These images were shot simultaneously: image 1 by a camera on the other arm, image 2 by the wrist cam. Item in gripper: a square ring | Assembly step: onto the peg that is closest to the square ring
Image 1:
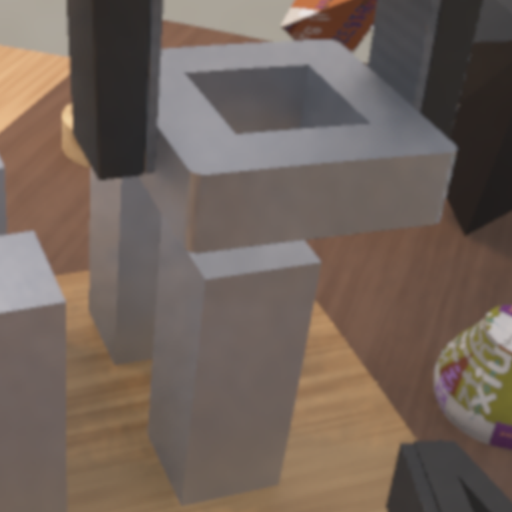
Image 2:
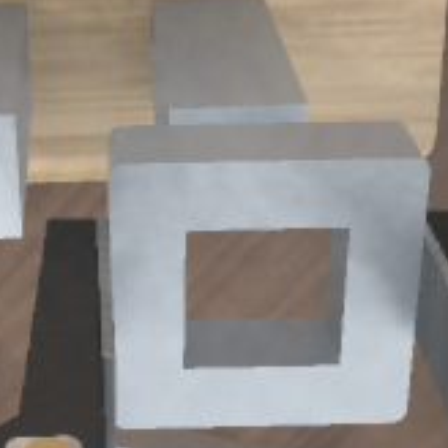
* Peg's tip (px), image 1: (240, 236)
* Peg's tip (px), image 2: (238, 169)
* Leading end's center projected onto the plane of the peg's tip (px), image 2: (240, 202)
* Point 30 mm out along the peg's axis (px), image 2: (266, 277)
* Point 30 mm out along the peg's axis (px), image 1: (259, 57)
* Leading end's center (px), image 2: (253, 254)
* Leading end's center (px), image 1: (266, 168)

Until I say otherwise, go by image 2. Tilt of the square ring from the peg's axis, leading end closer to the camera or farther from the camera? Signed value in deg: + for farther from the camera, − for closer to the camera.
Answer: 0

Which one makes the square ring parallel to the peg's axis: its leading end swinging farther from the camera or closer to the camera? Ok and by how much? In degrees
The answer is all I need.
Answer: 0°
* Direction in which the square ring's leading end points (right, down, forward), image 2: [-0.03, -0.41, 0.91]
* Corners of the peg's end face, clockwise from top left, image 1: (162, 212), (270, 198), (321, 262), (205, 279)
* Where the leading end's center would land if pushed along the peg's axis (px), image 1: (255, 254)
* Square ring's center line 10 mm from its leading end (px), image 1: (274, 106)

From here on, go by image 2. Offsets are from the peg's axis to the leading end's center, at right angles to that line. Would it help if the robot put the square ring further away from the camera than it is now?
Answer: No

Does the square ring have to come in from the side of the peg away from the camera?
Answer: Yes
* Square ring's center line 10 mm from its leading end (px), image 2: (263, 293)

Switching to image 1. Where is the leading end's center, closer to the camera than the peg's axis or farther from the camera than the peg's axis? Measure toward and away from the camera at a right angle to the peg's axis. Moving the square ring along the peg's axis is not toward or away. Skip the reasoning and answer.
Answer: Closer

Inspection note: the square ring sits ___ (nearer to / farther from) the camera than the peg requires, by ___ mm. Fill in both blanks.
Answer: Nearer to, 4.5 mm
